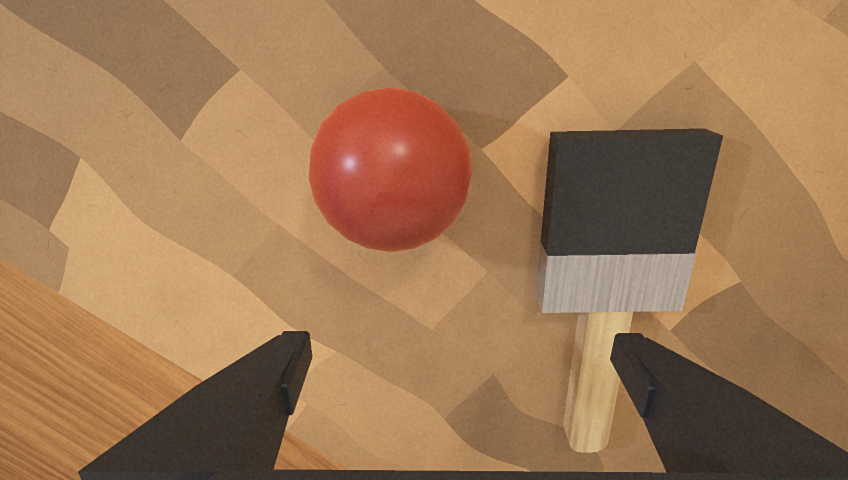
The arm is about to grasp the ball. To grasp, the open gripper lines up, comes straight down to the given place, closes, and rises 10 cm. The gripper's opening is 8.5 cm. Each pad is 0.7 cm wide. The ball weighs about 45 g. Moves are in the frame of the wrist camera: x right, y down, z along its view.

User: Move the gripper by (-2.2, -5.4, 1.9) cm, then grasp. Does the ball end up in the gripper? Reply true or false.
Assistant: true

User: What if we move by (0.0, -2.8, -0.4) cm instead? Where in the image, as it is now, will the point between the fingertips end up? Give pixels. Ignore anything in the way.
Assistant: (462, 248)

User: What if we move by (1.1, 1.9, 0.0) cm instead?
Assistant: (501, 412)

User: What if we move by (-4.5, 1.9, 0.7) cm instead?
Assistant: (309, 404)

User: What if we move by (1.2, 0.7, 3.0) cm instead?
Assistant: (489, 345)

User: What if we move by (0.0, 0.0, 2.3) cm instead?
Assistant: (456, 330)

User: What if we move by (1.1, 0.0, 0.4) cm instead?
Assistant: (498, 342)

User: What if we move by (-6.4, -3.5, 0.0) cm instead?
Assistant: (236, 223)
